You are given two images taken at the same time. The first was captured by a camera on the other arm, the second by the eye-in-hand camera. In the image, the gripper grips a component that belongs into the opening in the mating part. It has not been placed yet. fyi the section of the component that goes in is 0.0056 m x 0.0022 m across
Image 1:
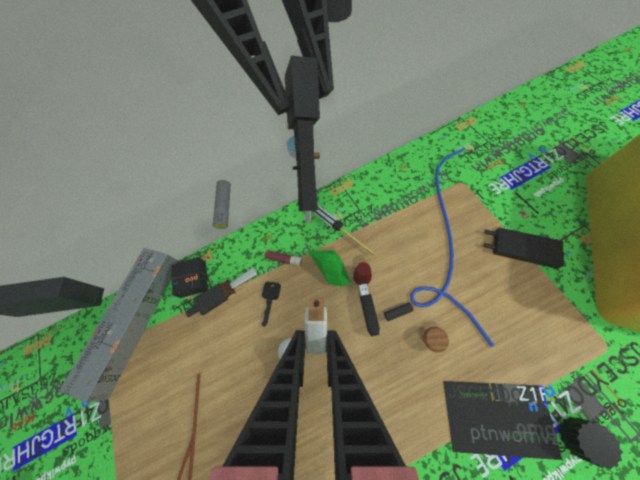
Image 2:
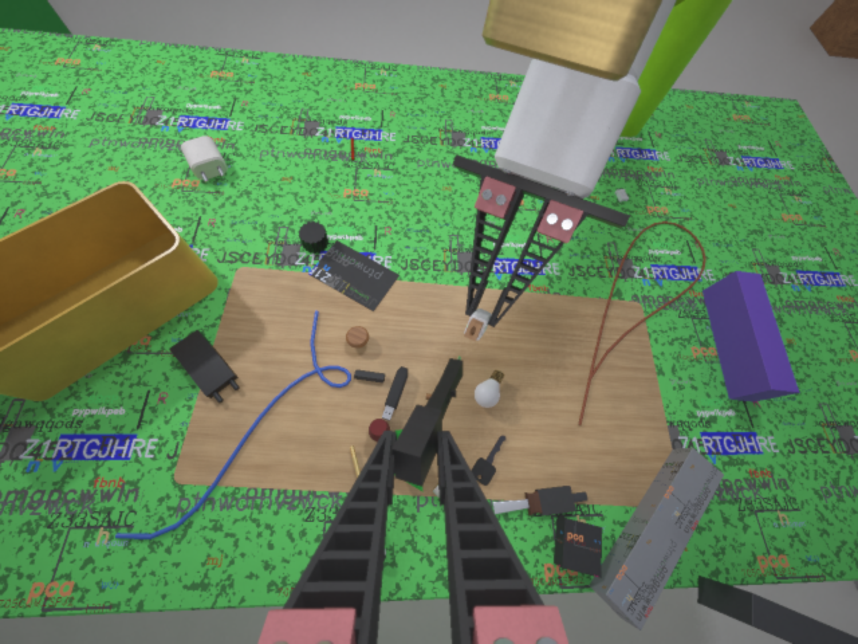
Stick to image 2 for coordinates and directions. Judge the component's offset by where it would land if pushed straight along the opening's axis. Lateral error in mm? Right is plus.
3 mm

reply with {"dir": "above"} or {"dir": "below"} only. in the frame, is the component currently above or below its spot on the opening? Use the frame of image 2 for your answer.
{"dir": "below"}

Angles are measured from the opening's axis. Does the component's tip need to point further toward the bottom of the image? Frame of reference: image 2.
Yes

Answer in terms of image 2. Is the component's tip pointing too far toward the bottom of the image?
No
